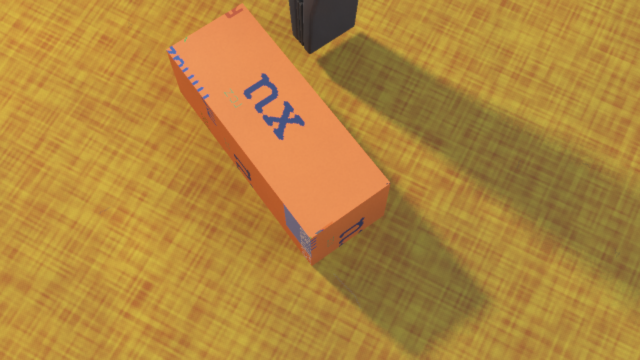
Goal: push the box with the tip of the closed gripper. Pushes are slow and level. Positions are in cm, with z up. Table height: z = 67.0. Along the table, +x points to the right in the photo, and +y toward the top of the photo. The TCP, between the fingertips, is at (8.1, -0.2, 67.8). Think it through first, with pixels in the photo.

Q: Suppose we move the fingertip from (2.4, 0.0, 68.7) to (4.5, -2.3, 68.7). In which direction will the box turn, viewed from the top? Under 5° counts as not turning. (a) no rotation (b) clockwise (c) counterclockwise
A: Center of mass: (276, 133)
Path: (159, 9) to (216, 67)
Looking along the push, its line passes 0.1 cm left of the center of mass.
That leaves almost no lever to turn it.
Answer: a
